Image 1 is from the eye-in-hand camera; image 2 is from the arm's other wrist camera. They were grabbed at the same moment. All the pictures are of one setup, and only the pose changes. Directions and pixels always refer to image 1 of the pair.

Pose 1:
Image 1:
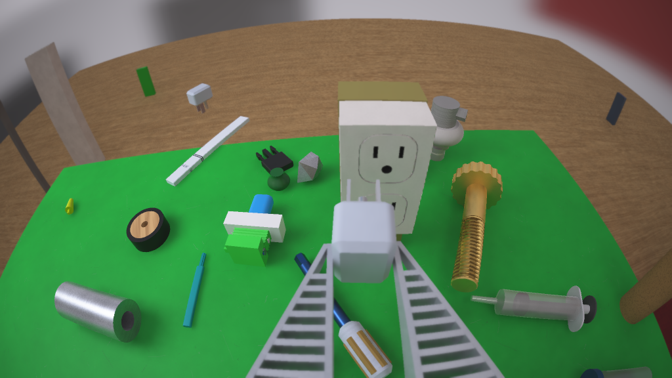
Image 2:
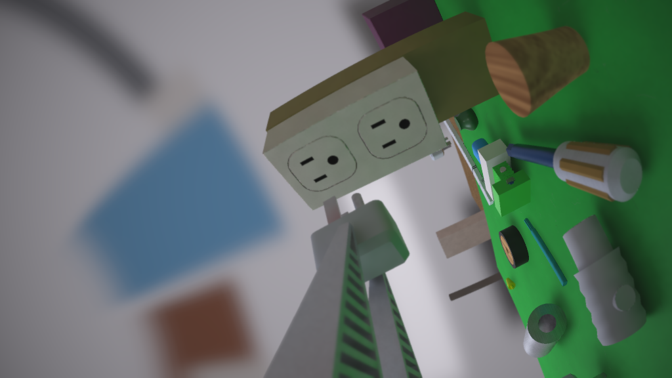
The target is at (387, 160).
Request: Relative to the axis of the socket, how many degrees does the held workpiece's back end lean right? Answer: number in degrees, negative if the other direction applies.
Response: -3
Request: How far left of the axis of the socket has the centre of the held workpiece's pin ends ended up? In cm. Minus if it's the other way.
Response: 1.35
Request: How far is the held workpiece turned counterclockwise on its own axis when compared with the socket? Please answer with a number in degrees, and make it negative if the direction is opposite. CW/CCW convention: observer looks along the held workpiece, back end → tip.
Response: 0
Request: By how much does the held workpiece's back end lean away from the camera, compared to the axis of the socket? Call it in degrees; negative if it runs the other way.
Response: 6

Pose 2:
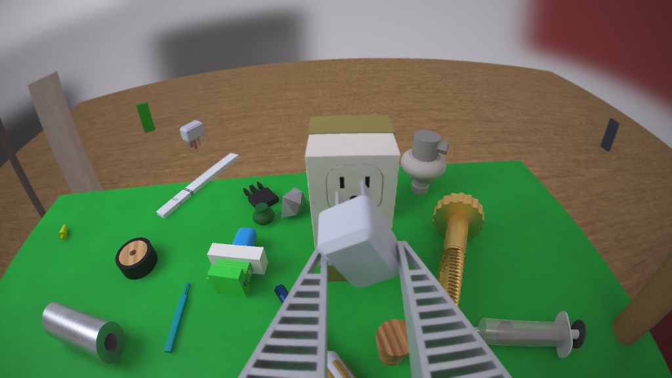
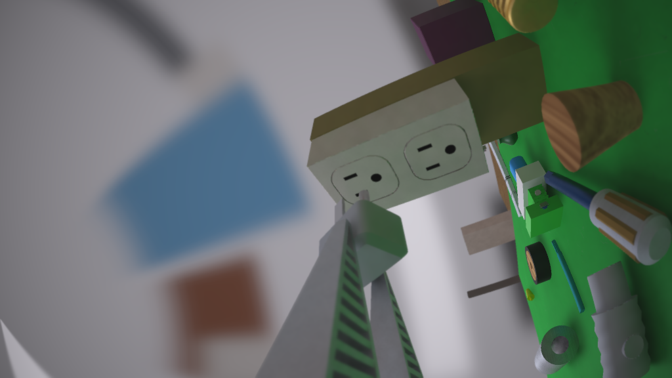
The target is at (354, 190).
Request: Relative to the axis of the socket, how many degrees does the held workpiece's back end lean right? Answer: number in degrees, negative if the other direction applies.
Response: 0
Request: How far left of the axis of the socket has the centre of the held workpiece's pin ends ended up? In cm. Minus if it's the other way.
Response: -0.09
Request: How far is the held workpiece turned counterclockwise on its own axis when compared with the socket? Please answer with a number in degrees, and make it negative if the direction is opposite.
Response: 28
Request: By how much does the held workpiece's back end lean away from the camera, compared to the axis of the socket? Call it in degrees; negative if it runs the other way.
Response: 4

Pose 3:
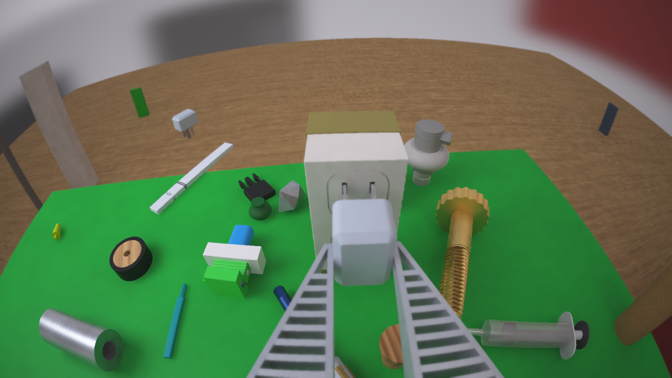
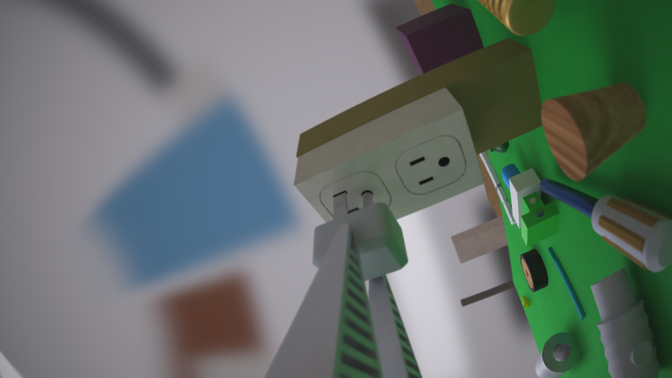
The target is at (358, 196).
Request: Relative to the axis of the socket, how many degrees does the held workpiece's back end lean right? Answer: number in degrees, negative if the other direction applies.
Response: 0
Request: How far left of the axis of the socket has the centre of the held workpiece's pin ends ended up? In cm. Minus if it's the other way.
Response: 0.00
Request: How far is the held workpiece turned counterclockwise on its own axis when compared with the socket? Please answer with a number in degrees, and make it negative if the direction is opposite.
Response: 0
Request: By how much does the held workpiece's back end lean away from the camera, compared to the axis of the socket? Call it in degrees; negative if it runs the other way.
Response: 0

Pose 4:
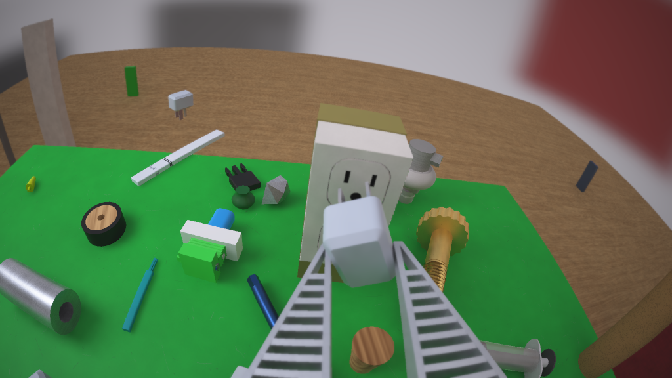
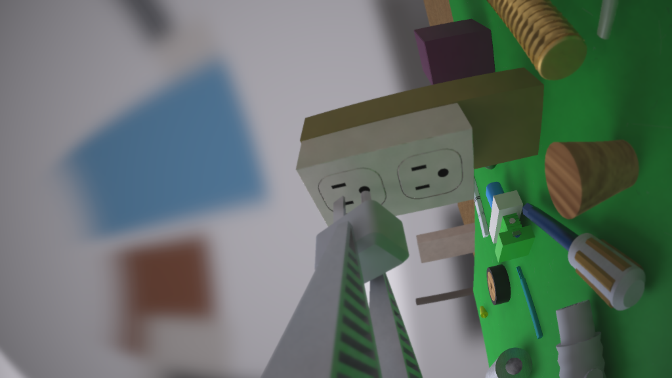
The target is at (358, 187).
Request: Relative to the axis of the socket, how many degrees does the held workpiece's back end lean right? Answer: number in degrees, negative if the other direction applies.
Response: 1
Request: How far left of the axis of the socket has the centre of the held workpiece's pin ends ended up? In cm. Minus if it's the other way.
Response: 0.05
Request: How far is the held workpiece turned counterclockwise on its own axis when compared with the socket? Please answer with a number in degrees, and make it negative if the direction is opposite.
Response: 27
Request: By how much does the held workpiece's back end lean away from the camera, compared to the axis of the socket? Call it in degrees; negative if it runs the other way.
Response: 4
